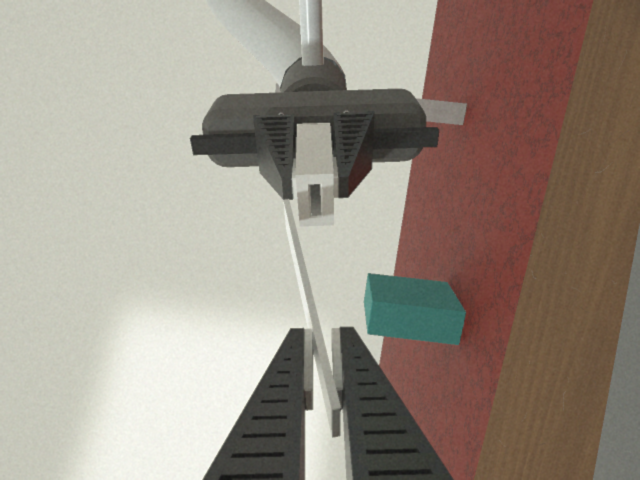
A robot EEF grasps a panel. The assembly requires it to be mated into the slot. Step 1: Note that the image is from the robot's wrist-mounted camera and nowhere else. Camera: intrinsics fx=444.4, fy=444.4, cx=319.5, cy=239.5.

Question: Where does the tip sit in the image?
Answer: [287, 213]
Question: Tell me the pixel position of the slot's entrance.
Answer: [315, 201]
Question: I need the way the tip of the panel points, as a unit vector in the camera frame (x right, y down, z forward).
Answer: [-0.19, -0.63, 0.75]
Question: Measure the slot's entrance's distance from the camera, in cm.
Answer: 18.6 cm
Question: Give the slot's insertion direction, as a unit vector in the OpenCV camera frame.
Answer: [-0.02, -0.70, 0.71]
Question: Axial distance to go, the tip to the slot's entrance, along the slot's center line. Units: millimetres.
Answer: 3 mm
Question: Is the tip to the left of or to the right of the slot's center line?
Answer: left
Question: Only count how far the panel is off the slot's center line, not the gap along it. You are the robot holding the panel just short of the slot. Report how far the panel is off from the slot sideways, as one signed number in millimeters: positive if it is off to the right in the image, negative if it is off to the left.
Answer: -12 mm
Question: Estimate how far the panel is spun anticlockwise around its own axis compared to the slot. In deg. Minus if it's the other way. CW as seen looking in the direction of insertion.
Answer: 0
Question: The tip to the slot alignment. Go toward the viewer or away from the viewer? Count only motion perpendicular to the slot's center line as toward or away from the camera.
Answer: toward
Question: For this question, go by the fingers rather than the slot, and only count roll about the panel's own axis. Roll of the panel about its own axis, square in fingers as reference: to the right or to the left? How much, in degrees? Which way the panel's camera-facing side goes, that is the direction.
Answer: 0 degrees
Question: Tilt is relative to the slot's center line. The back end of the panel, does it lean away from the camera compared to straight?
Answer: No
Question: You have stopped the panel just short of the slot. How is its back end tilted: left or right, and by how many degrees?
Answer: Right, 10°
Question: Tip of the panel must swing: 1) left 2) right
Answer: 2
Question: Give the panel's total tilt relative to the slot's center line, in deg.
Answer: 11 degrees
